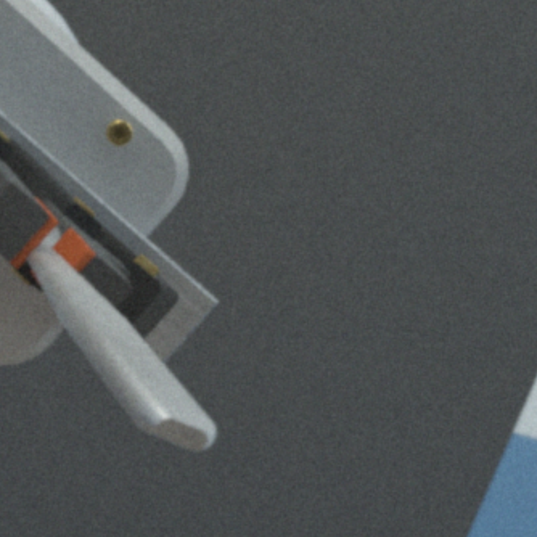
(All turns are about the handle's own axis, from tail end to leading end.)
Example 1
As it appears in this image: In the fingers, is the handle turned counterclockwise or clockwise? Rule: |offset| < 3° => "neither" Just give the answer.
Counterclockwise
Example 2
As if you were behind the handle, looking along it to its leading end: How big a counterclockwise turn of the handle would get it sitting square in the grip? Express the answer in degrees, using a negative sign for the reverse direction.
16
